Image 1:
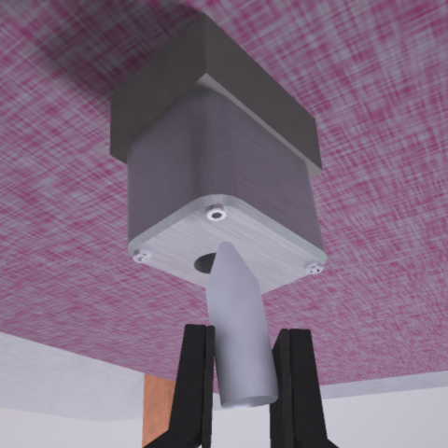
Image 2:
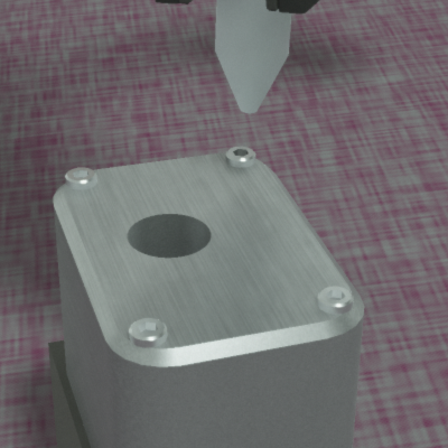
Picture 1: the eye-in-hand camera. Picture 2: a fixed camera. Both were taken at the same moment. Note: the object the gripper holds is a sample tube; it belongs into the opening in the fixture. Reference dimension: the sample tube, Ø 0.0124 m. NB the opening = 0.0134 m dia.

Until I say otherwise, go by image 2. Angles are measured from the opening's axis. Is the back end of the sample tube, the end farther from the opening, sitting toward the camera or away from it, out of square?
Toward the camera
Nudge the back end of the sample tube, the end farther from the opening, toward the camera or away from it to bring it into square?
Away from it
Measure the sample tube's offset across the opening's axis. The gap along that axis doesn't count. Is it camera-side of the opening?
No.
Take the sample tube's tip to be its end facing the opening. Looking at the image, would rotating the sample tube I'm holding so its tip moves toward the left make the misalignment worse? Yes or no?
Yes
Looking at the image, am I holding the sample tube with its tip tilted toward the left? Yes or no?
Yes
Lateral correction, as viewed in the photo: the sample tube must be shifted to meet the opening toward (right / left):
Left
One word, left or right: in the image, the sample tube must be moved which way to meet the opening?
left
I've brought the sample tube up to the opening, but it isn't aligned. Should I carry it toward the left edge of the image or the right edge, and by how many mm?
The left edge, 13.1 mm
